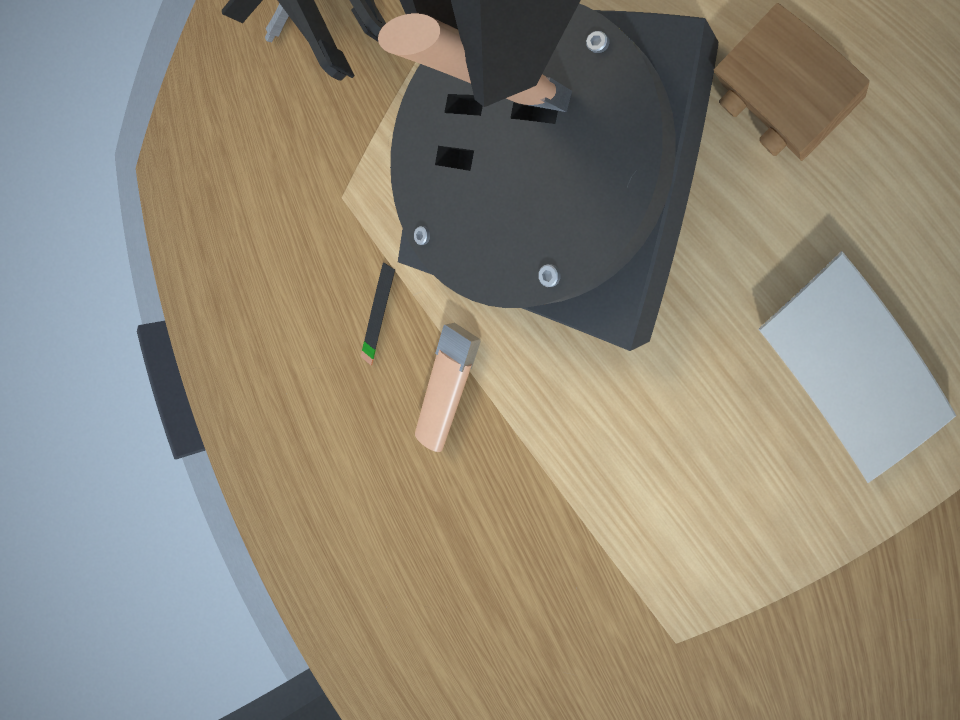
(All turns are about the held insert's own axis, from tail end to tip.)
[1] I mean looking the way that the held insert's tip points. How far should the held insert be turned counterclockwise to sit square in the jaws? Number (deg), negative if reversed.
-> -25

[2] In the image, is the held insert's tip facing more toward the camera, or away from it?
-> Away

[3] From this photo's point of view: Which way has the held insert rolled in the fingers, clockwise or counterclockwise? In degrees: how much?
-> Counterclockwise, 25°

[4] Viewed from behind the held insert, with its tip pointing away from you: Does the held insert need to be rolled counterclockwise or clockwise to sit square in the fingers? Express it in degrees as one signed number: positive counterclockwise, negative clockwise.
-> -25
